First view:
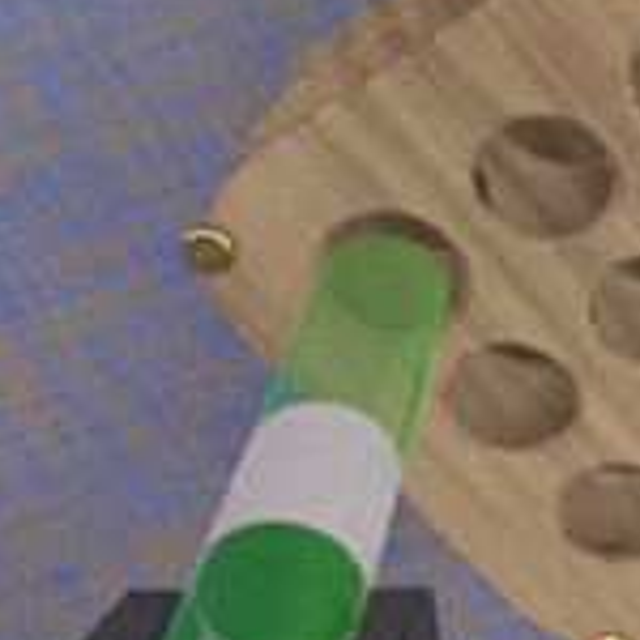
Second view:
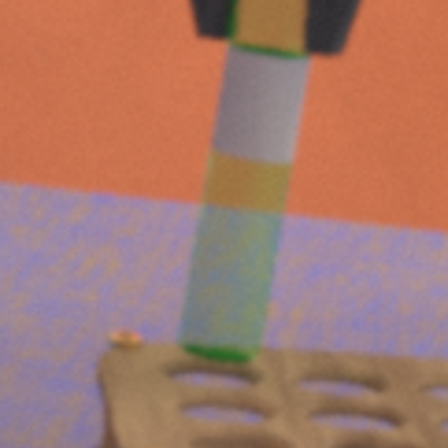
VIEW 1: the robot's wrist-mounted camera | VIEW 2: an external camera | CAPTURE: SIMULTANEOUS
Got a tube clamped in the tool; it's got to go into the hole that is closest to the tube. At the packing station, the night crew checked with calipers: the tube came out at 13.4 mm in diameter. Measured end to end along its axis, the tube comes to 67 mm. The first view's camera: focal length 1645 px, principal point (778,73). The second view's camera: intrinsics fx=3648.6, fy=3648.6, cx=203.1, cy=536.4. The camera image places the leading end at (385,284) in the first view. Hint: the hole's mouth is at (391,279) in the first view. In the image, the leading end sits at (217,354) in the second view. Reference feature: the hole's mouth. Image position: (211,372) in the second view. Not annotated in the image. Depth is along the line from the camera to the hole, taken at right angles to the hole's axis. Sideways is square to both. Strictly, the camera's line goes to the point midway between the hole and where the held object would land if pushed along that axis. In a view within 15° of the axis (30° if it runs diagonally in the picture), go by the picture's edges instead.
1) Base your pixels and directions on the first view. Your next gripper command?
Swing the tube's back end 5° to the far side, pivoting on its leading end. Move the tube 1.1 mm to the far side. Then slide it straight in.
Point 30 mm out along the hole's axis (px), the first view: (326,457)
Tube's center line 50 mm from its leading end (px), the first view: (280,591)
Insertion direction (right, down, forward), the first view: [-0.01, -0.44, 0.90]
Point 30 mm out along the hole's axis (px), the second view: (228,192)
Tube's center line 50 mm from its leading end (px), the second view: (269,51)
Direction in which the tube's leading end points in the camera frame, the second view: [-0.17, 0.96, 0.24]
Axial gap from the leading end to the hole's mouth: 2.9 mm
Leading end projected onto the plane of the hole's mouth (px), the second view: (215,371)
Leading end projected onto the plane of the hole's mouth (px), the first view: (390,270)
